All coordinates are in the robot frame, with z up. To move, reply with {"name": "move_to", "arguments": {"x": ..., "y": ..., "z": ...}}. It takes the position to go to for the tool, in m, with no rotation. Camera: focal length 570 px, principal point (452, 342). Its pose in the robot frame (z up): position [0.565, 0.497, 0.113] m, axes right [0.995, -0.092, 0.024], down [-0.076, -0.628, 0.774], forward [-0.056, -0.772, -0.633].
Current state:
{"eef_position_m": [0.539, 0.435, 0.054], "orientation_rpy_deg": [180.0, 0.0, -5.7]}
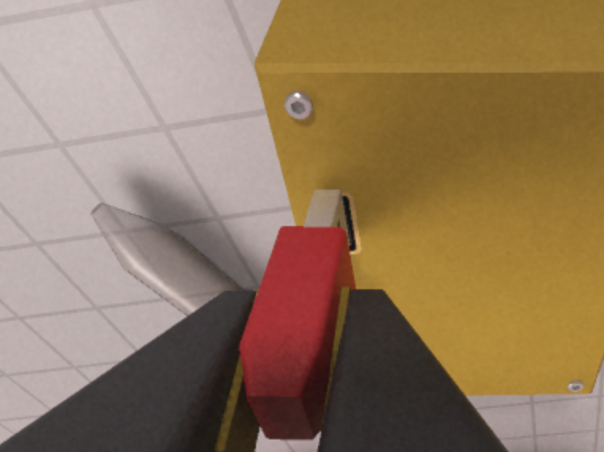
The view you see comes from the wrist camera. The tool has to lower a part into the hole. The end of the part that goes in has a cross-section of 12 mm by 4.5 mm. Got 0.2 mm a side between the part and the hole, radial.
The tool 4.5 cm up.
{"name": "move_to", "arguments": {"x": 0.539, "y": 0.435, "z": 0.099}}

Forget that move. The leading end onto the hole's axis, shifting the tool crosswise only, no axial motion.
{"name": "move_to", "arguments": {"x": 0.539, "y": 0.432, "z": 0.054}}

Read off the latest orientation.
[180.0, 0.0, -5.7]
